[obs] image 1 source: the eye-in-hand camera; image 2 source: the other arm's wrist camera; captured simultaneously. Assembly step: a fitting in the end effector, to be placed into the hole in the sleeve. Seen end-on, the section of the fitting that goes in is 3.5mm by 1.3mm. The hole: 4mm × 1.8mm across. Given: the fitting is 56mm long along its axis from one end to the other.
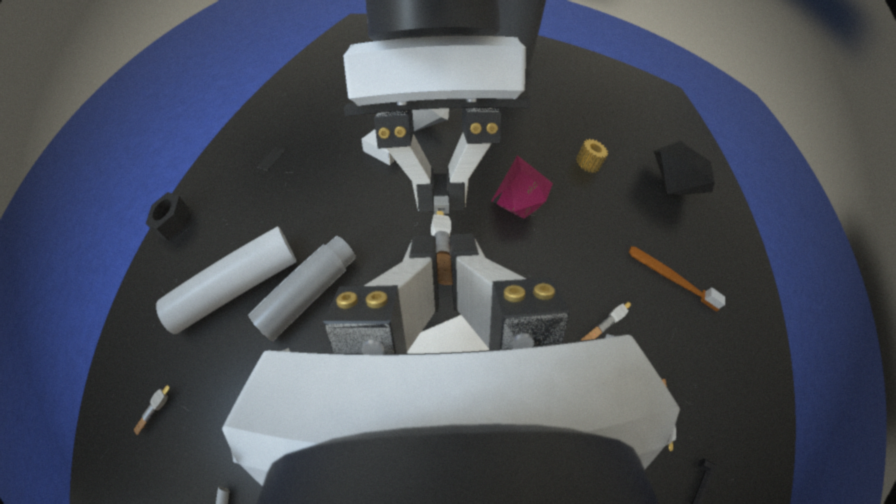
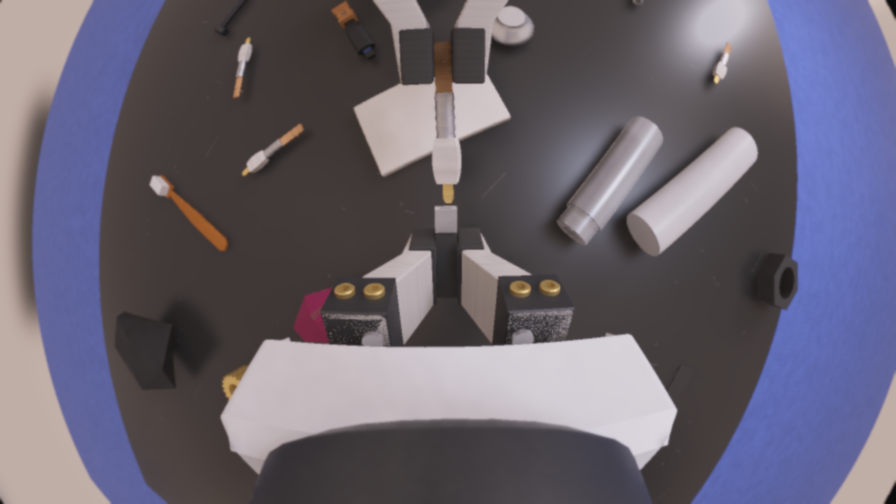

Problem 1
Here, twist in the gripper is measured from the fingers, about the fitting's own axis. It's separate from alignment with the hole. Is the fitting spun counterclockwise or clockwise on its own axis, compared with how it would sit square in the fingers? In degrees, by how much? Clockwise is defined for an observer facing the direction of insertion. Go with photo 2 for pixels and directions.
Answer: Unclear from this view: somewhere between 28° clockwise and 15° counterclockwise. I'd look again from closer, or from another side.
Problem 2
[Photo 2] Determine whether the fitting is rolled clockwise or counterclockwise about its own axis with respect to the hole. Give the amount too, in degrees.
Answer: Can't tell exactly from this view: probably between 44° clockwise and 2° clockwise. I'd look again from closer, or from another side.
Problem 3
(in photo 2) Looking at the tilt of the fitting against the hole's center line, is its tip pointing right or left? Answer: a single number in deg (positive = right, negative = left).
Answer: +1
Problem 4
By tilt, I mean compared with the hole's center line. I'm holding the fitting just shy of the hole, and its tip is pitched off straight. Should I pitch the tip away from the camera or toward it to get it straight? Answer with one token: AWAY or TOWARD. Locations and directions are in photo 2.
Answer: TOWARD
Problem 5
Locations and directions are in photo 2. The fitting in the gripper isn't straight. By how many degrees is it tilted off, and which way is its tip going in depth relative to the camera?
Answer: 7°, tip away from the camera
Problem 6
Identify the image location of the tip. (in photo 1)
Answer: [439, 211]
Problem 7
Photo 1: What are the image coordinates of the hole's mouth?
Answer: [441, 209]
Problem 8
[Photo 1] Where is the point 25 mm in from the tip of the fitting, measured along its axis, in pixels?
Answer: [441, 238]
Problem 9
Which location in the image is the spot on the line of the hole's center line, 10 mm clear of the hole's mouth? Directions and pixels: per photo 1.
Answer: [442, 220]
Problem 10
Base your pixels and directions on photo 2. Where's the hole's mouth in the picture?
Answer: [445, 207]
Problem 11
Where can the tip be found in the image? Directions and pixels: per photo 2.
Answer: [448, 202]
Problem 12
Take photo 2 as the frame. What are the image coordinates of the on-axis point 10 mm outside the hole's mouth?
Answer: [445, 180]
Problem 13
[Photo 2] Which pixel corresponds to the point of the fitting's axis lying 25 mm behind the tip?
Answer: [445, 132]
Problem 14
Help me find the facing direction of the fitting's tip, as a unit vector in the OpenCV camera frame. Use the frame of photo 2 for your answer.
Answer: [0.04, 0.89, 0.46]
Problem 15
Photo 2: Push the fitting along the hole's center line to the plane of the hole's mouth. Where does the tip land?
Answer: [448, 207]
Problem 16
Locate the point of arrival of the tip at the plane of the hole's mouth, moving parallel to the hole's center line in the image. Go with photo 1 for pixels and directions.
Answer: [439, 209]
